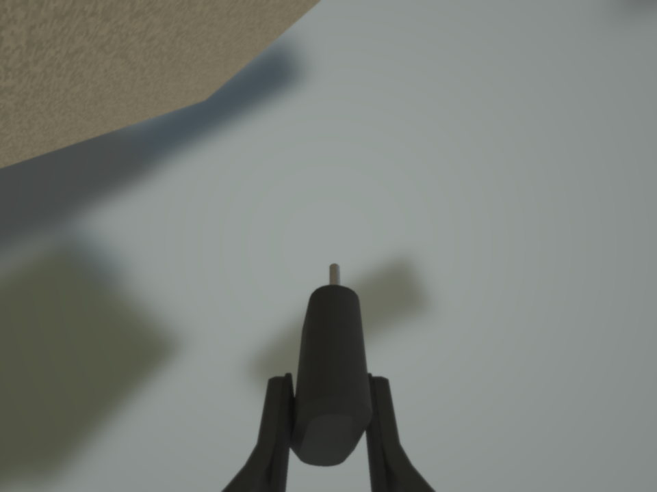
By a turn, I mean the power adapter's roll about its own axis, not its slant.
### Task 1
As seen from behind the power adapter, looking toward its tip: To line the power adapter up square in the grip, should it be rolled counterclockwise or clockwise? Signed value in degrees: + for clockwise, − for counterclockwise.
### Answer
-12
